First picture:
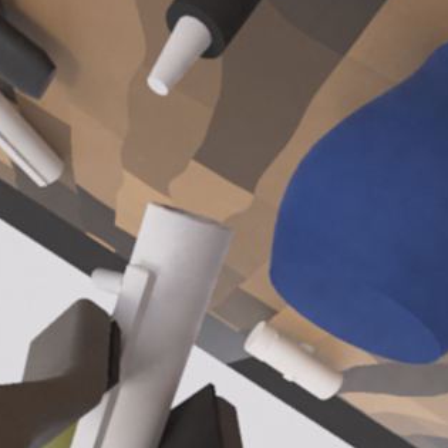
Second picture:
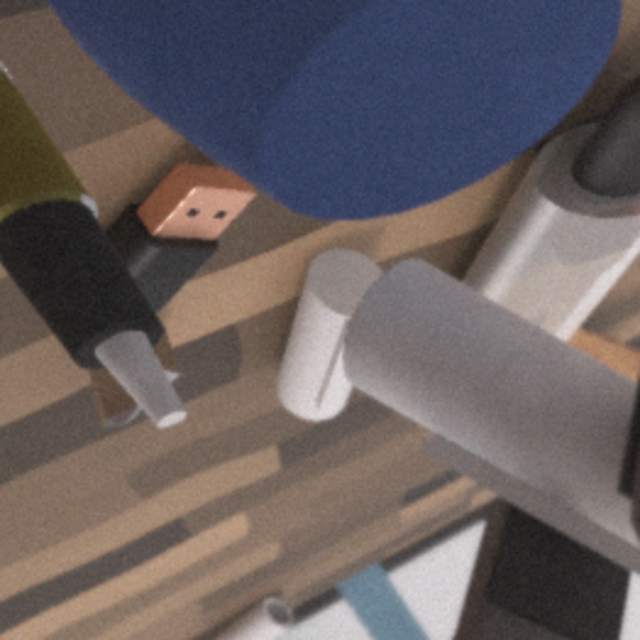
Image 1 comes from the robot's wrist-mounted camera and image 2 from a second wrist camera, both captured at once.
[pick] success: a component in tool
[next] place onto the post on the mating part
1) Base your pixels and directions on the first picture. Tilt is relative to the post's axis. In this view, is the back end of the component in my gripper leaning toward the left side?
No
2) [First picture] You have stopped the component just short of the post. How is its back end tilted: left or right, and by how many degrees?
Right, 17°
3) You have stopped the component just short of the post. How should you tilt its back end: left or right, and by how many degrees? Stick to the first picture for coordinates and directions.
Left, 17°
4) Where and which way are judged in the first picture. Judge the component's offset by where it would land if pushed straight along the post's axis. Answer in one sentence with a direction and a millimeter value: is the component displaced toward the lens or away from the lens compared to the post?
It is displaced 21 mm away from the lens.
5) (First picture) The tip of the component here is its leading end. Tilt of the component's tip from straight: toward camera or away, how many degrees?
Toward, 22°
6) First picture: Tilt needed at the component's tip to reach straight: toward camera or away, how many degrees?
Away, 22°
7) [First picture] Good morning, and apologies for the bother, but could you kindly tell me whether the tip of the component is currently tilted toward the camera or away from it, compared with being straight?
Toward
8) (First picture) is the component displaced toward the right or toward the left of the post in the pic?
toward the right
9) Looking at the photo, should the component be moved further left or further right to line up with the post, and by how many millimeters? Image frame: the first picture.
Further left, 15 mm
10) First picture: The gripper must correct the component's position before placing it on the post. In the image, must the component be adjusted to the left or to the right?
To the left
